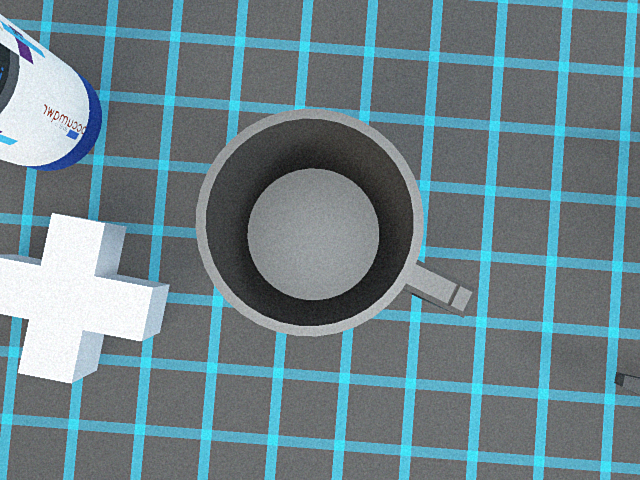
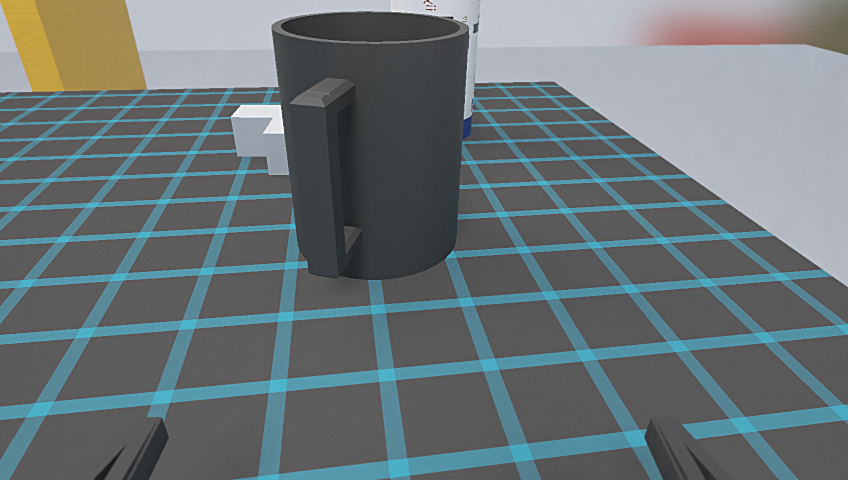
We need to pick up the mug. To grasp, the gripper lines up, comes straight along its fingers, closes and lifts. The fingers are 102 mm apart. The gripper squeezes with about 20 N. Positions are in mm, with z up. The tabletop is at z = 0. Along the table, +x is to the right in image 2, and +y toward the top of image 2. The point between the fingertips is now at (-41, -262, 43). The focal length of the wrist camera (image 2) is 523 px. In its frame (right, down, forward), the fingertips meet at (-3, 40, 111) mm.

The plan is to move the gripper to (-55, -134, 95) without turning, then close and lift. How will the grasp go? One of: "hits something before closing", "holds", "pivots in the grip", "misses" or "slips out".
slips out
